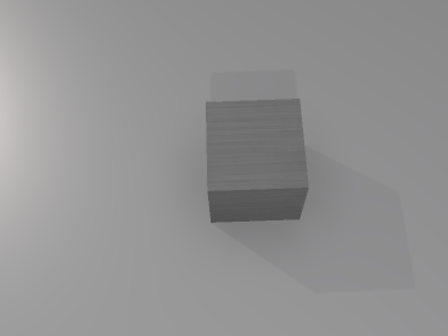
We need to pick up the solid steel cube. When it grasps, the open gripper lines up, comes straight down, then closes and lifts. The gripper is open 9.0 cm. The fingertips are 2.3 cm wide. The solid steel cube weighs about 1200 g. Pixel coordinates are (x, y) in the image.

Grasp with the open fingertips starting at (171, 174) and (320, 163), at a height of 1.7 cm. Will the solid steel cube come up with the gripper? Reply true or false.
true
